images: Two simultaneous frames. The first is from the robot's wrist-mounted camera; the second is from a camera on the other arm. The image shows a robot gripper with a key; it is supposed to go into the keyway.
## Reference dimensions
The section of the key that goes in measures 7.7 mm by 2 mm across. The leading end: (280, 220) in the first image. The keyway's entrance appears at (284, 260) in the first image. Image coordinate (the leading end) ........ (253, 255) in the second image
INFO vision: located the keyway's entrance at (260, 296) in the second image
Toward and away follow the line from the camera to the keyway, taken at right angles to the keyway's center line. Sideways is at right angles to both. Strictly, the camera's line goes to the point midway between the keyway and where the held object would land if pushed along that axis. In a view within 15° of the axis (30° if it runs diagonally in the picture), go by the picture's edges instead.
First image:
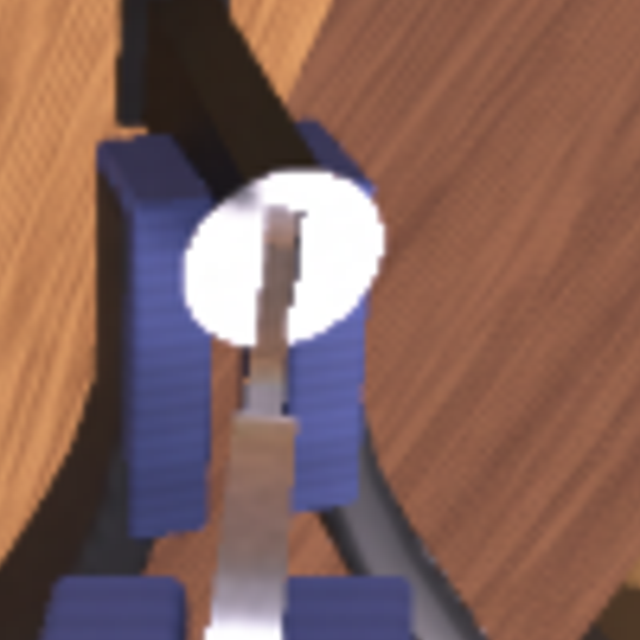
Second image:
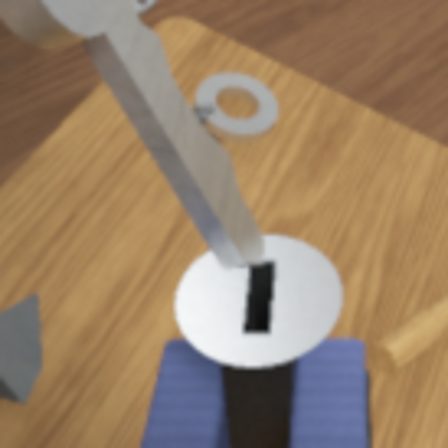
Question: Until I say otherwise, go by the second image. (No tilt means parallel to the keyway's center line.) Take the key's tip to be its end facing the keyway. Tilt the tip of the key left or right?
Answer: Left
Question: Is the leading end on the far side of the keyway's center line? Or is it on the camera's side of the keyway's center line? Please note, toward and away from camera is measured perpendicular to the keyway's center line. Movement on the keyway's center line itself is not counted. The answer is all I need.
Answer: Far side
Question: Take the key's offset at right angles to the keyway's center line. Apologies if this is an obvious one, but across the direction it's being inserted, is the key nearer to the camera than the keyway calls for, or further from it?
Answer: further
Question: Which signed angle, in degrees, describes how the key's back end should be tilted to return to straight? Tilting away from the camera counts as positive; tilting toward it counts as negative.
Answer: -3°
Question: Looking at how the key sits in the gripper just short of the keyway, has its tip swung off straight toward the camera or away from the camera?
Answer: Its tip has swung 3° toward the camera.
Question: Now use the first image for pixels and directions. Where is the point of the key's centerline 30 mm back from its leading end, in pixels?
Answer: (249, 547)
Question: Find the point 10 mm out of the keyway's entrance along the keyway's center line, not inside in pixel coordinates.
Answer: (331, 352)
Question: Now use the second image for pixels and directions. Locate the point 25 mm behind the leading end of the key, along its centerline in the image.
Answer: (117, 26)
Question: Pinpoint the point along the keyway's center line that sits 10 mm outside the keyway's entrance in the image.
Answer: (253, 209)
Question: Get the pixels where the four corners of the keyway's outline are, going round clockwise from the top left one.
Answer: (249, 259), (277, 259), (271, 336), (241, 336)
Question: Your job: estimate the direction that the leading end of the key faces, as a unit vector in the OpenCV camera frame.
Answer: [0.34, 0.78, 0.52]
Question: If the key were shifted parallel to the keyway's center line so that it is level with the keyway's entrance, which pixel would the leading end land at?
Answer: (254, 262)
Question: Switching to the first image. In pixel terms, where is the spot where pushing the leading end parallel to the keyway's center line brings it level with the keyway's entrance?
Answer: (277, 214)
